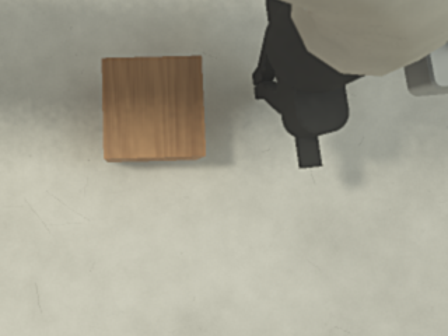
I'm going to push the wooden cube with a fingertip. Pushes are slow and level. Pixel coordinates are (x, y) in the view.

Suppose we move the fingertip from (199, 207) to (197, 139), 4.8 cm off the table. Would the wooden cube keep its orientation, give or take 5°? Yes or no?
No
